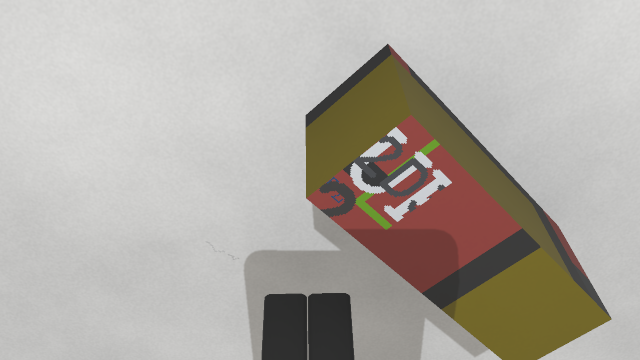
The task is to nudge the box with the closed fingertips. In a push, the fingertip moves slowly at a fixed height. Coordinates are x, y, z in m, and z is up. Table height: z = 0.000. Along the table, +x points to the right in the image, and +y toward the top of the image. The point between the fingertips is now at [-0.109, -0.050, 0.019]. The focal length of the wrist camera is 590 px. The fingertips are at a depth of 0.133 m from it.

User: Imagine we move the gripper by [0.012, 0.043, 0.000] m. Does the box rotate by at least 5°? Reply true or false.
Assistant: true

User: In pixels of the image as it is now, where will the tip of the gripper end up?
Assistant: [372, 146]

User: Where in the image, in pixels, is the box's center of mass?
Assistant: [454, 214]

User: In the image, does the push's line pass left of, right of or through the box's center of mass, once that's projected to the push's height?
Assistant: Left of it
